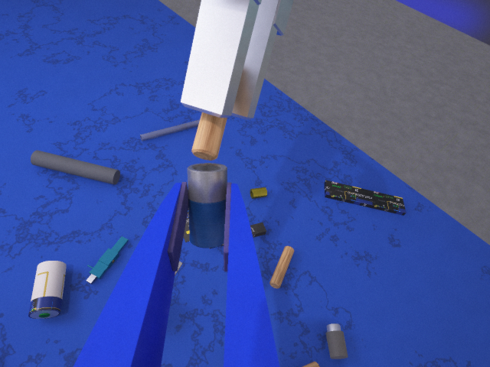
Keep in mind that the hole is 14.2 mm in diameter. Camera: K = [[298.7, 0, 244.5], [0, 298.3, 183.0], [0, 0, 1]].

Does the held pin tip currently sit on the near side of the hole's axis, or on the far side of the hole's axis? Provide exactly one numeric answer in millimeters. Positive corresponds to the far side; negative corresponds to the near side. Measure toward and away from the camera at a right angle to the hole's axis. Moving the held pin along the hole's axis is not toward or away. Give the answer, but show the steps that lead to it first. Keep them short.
Tip at (204, 156), hole at (207, 167)
Gap along the axis ≈ 5.3 mm
Pushed straight in, it lands at (204, 166)
Its miss has a component of 0.4 px to the far side
Scale that way ≈ 0.45 px/mm
Offset = 0.4 / 0.45 = 0.9 mm
Answer: +0.9

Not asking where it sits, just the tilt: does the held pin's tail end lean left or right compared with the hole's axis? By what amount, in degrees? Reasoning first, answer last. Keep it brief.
Tip at (204, 156)
20 mm back along its center line: (213, 120)
If it were straight, that would be at (203, 115)
The difference has a component of 10.3 px right
At about 2.03 px/mm, that's 10.3 / 2.03 = 5.1 mm
Its tail end leans asin(5.1 / 20) = 15° that way, so its tip points left
Answer: Right, 15 deg

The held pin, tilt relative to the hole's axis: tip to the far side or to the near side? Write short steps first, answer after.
If it were straight, the held pin would be seen about 79° from end-on
It's seen about 107° from end-on
Its tail end leans 107 - 79 = 28° to the far side, so its tip points to the near side
Answer: Near side
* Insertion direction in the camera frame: [-0.02, 0.96, 0.28]
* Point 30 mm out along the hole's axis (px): (206, 105)
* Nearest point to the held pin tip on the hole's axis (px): (207, 156)
